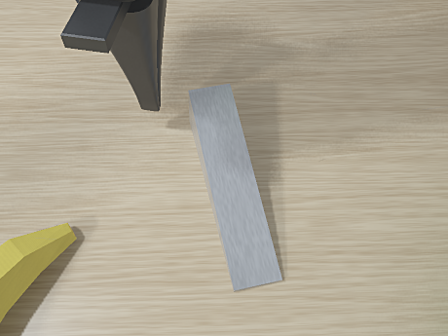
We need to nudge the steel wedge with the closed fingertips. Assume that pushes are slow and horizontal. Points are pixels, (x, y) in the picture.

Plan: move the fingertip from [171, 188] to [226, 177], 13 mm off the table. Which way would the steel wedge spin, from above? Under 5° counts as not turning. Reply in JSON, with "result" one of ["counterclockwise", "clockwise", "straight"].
{"result": "counterclockwise"}
